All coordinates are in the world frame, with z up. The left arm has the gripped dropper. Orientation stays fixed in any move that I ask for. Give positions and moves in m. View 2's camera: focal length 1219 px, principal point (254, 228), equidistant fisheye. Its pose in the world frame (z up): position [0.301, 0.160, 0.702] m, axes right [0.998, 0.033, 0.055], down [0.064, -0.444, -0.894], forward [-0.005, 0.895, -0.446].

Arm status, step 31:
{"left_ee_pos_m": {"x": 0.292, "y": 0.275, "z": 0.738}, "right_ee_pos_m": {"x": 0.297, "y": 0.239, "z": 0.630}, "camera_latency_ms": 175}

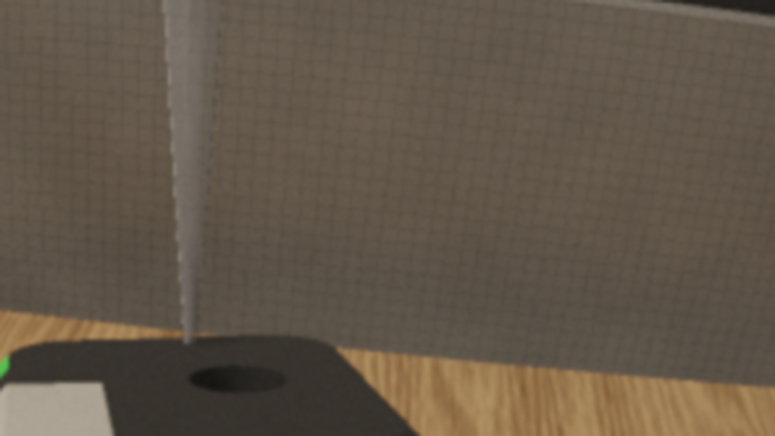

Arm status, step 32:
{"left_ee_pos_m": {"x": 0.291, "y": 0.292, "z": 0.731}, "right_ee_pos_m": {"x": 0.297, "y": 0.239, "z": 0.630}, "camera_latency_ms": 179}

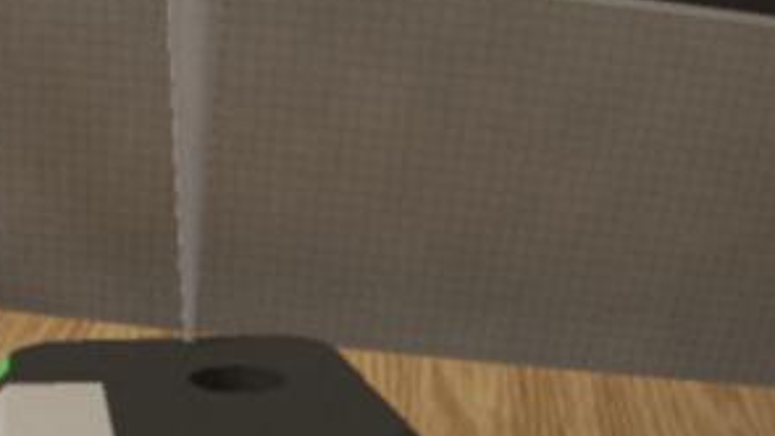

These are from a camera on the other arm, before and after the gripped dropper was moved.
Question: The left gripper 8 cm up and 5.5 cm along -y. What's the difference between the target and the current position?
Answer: {"x": 0.000, "y": -0.055, "z": 0.080}
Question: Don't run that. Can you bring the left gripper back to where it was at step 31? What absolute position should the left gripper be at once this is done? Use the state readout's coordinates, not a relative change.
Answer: {"x": 0.292, "y": 0.275, "z": 0.738}
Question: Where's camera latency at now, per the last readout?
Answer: 179 ms
